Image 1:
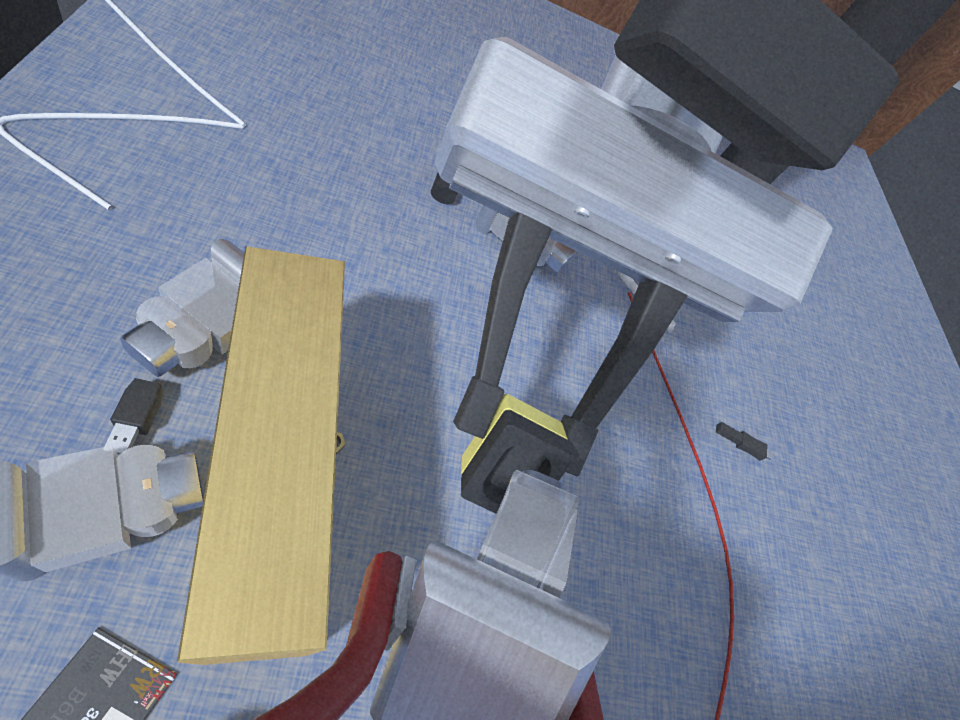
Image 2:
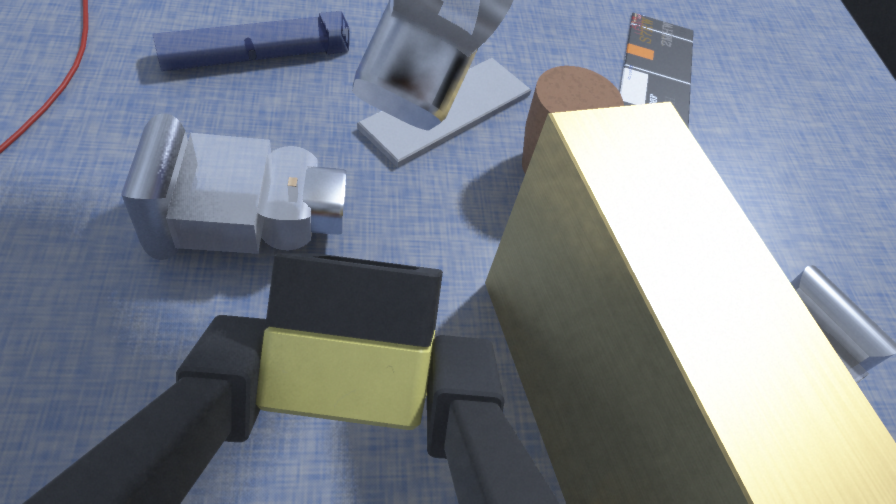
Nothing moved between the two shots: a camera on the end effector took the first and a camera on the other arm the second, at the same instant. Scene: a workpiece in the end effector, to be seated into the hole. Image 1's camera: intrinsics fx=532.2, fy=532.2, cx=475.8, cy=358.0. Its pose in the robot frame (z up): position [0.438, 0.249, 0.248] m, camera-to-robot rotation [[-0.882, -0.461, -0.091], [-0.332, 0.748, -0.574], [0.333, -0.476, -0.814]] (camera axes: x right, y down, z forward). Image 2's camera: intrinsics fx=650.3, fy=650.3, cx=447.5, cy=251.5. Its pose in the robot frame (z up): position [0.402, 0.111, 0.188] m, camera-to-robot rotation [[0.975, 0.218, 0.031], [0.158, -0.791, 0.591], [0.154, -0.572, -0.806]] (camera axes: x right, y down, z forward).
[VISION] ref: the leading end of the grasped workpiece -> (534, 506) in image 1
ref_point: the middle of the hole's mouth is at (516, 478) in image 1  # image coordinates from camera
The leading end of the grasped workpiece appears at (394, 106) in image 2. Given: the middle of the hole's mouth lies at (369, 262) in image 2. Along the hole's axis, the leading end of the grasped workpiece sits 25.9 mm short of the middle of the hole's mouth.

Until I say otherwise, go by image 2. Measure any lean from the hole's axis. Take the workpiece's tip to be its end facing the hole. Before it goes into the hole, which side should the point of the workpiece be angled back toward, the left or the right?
It should be angled back toward the right.

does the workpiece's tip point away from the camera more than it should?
yes

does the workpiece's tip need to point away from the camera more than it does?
no

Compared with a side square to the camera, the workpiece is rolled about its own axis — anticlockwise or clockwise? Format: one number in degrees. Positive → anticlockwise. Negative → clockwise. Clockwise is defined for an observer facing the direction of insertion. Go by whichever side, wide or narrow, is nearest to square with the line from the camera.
2.2

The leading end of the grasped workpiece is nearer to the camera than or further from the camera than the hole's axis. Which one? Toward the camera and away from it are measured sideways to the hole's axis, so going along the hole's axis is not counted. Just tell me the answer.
Nearer

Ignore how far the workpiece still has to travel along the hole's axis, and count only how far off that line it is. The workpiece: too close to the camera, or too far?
Too close

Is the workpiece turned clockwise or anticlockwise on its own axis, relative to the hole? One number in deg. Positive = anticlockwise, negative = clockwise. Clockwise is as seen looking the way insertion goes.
12.4

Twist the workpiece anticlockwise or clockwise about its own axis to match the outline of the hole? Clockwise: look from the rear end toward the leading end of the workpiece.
Clockwise

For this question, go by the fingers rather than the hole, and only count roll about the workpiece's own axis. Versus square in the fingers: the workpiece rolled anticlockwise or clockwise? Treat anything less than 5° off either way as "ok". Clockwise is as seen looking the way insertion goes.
Anticlockwise
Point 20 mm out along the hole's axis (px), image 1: (522, 517)
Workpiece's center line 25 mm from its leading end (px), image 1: (517, 558)
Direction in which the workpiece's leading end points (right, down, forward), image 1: [0.25, -0.21, 0.94]
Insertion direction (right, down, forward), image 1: [-0.01, -0.37, 0.93]
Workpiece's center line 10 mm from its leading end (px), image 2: (420, 50)
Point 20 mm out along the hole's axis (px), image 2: (383, 149)
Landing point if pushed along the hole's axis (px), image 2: (374, 264)
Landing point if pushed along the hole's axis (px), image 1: (525, 456)

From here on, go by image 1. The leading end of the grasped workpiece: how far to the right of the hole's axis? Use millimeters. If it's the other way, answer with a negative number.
3.8

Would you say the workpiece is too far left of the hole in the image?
No
